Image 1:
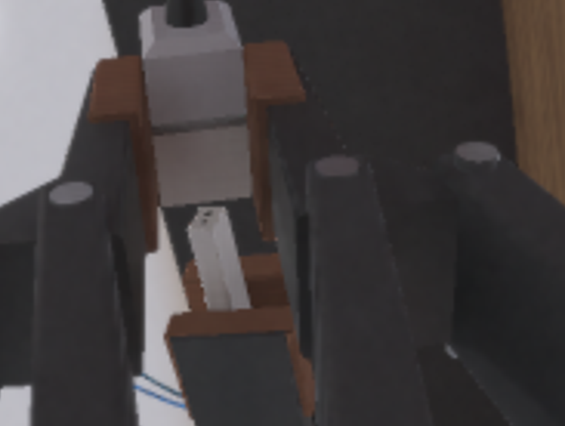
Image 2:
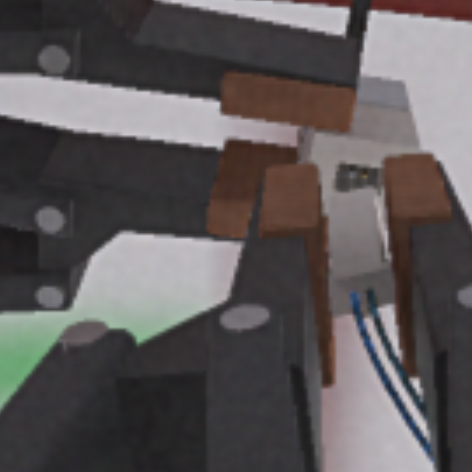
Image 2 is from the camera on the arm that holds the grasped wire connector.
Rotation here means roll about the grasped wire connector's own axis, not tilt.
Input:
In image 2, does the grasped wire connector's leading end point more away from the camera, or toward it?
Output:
Away
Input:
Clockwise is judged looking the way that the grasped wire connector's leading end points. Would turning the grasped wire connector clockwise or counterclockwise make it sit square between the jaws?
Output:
Clockwise
